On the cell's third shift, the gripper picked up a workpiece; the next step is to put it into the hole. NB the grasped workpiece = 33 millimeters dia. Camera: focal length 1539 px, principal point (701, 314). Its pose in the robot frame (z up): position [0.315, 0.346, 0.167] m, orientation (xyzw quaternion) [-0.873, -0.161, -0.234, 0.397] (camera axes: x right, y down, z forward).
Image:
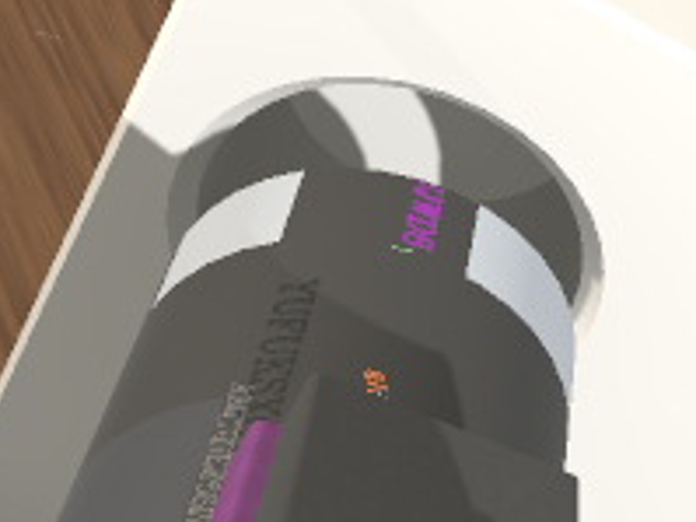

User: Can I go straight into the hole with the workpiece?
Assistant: No. Tilt the workpiece's rear end 3° to the far side, pivoting on its tip. Move the workpiece 0.0010 m to the far side. Then push it straight in.
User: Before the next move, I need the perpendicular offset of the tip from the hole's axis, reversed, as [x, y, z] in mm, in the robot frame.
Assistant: [-0.2, 0.0, -1.1]
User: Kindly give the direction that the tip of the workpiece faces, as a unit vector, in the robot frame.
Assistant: [-0.08, 0.99, -0.06]
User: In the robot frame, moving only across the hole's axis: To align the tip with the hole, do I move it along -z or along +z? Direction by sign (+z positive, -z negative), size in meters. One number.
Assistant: -0.0011
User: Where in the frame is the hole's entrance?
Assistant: (387, 261)
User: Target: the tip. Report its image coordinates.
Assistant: (371, 336)
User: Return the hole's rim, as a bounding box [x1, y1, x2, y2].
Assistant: [190, 98, 579, 398]
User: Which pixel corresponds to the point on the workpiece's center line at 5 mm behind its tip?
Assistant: (361, 377)
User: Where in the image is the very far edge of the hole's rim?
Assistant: (350, 389)
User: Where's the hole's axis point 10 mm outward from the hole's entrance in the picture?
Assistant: (364, 339)
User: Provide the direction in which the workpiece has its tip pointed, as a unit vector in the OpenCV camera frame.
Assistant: [0.00, -0.63, 0.78]
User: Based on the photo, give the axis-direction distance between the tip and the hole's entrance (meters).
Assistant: 0.0104 m
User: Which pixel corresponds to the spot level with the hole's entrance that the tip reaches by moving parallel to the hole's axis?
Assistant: (395, 254)
